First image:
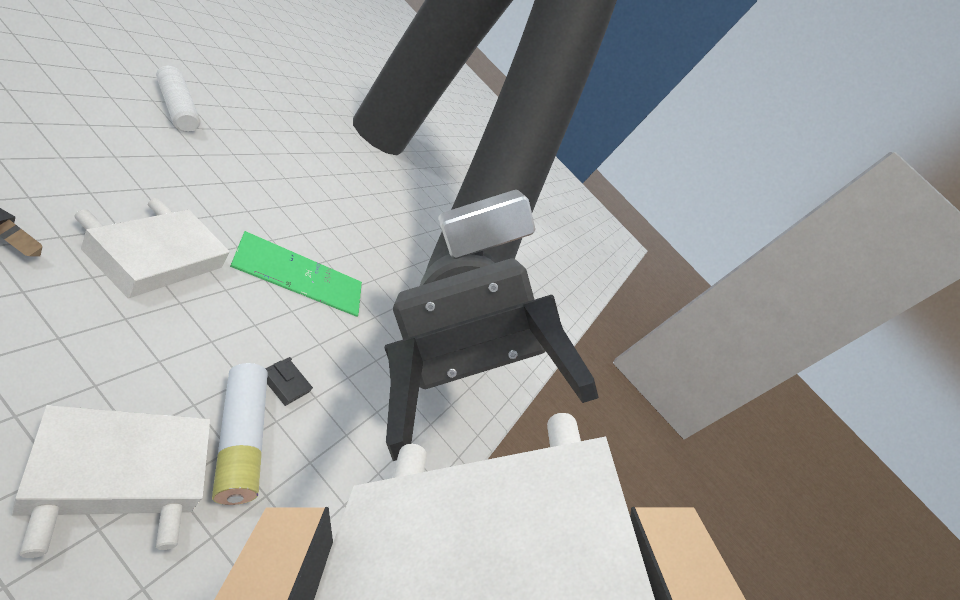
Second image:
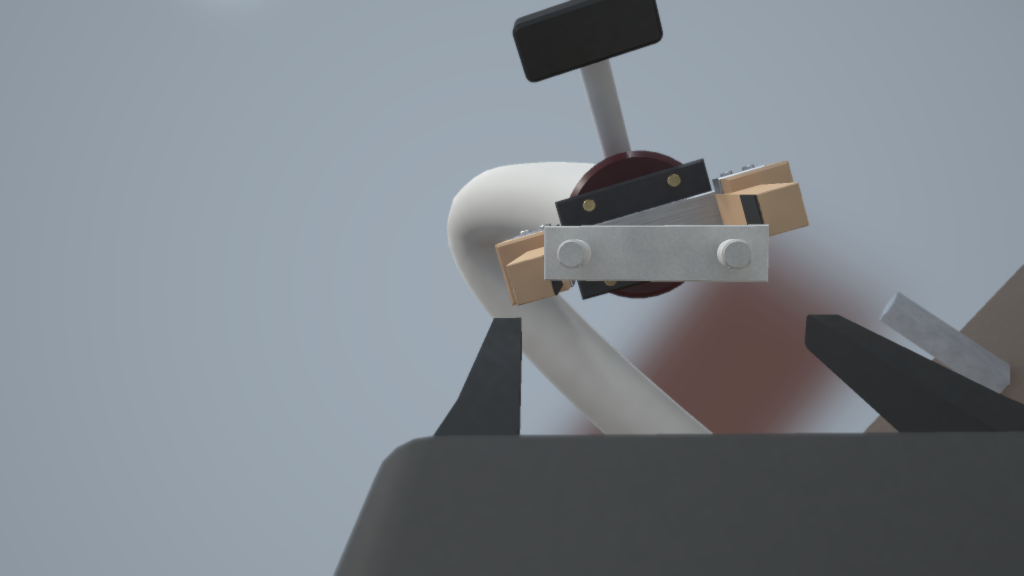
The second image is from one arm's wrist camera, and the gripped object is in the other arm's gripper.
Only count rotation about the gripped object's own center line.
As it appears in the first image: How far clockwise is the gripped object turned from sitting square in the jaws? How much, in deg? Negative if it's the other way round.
-15.9
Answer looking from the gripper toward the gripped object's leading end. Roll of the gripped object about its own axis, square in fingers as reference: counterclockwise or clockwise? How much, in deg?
counterclockwise, 15.9 degrees
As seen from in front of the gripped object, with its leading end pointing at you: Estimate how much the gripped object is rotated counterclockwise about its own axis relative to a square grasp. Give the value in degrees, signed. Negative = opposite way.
-15.9
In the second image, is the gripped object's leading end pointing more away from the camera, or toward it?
toward
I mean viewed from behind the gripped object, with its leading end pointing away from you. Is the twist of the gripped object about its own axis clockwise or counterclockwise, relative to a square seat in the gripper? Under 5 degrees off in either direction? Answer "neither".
counterclockwise
